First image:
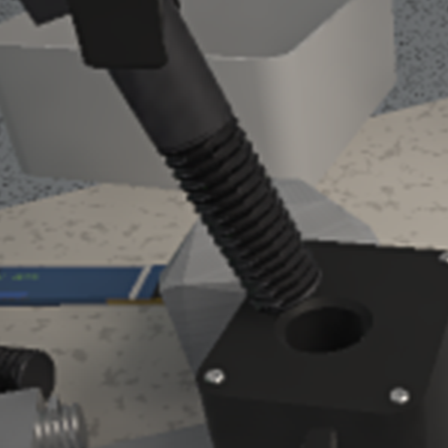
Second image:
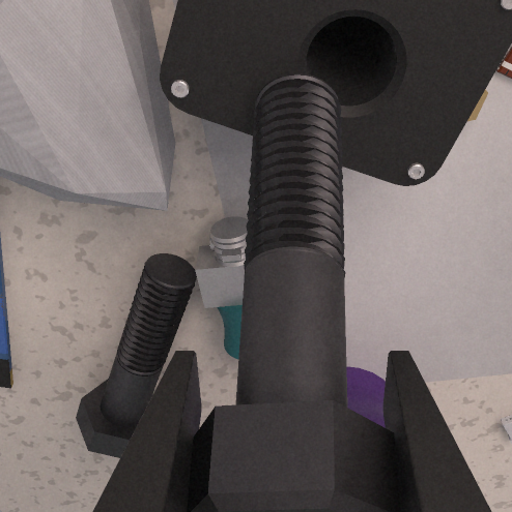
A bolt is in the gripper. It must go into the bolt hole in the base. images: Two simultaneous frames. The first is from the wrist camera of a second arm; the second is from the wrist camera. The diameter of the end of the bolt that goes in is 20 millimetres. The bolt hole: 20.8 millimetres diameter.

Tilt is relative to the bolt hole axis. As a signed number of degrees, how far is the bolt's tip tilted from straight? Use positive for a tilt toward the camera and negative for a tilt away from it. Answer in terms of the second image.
+19°
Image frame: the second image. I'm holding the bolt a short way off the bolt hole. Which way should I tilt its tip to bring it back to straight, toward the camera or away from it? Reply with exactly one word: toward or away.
away
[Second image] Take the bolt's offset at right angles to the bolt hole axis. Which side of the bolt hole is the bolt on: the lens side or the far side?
the far side
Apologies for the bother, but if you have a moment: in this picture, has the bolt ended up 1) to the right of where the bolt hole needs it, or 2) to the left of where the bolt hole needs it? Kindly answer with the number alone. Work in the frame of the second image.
2
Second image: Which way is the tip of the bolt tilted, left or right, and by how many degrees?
Right, 3 degrees
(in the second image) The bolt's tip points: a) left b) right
b
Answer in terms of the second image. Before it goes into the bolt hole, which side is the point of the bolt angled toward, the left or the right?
It's angled toward the right.
